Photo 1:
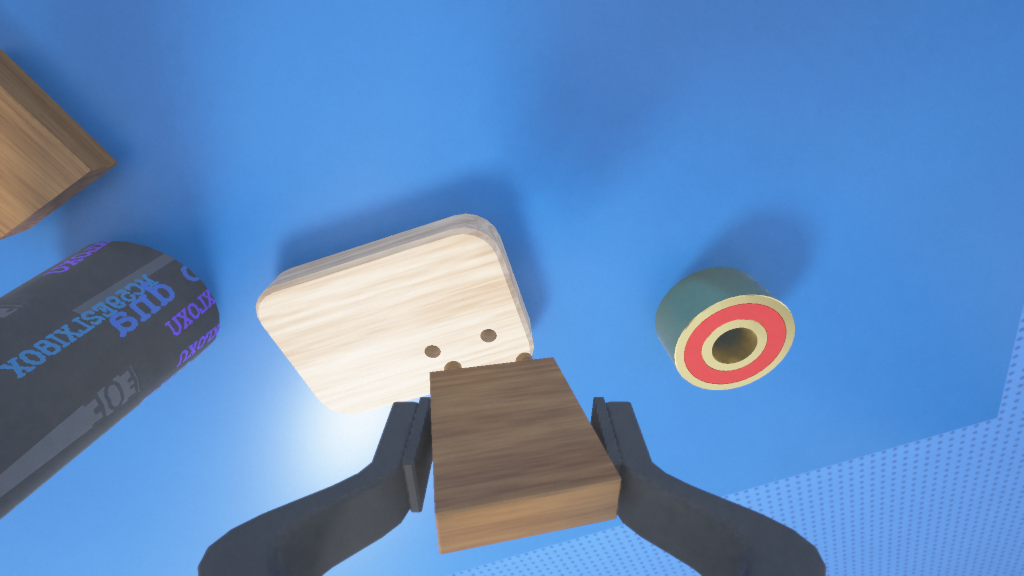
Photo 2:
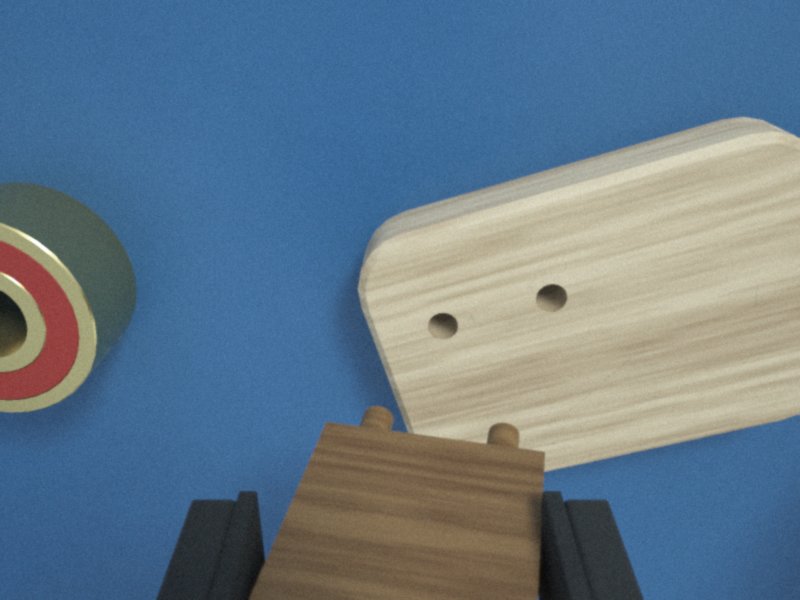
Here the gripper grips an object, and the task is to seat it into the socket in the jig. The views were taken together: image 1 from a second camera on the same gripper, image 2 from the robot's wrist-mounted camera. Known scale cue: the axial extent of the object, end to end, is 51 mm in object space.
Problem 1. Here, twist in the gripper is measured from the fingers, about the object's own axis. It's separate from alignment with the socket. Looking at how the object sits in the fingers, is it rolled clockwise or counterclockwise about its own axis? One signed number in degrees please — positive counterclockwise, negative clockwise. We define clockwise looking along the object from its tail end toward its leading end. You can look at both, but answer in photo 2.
0
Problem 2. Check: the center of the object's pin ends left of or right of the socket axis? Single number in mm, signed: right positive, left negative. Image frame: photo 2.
-11
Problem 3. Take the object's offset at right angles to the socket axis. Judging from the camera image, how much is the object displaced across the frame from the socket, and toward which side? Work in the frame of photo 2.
11 mm toward the left
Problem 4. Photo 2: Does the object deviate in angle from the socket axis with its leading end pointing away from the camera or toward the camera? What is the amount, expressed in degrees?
6° toward
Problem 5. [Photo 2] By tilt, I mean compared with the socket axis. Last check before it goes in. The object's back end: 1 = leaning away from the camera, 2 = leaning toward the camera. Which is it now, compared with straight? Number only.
1
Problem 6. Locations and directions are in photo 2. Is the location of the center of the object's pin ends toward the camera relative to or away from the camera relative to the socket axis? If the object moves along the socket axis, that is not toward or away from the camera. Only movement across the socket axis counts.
away
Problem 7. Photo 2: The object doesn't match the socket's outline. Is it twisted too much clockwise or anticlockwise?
clockwise
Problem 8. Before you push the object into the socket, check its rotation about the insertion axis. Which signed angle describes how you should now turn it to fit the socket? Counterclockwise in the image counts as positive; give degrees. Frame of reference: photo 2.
+18°
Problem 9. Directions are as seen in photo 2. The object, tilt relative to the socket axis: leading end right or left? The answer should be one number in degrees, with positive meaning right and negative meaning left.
10
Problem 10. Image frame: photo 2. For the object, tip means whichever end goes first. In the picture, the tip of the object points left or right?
right
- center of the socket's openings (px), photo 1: [460, 343]
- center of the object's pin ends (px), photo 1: [488, 362]
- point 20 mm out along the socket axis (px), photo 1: [455, 383]
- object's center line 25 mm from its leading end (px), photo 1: [504, 420]
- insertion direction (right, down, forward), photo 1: [-0.04, -0.49, 0.87]
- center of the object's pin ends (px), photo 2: [440, 423]
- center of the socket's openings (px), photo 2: [496, 312]
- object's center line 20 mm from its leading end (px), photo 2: [418, 517]
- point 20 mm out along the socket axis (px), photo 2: [506, 367]
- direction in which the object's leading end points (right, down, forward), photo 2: [0.20, -0.52, 0.83]
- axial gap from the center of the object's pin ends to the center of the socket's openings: 22 mm
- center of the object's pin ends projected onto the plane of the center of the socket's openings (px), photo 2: [439, 356]
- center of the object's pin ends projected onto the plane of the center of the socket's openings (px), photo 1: [489, 320]
